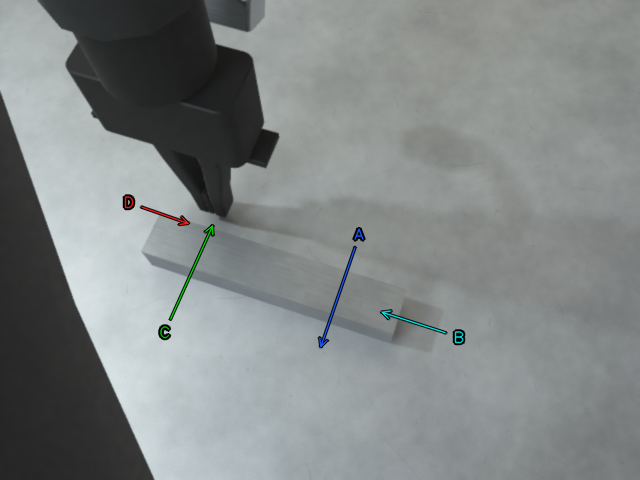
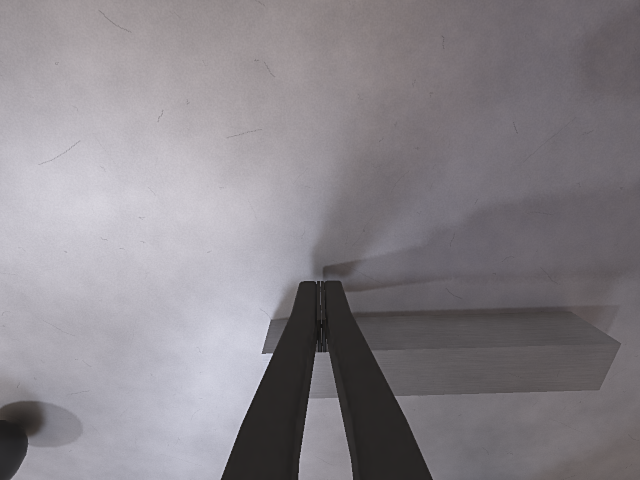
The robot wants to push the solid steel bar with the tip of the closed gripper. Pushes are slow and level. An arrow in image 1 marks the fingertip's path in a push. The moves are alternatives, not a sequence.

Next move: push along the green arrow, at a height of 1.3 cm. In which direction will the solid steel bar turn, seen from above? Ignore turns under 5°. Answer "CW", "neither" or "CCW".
CW

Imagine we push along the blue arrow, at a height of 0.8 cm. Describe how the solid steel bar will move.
It slides, and turns clockwise by about 35° (seen from above).
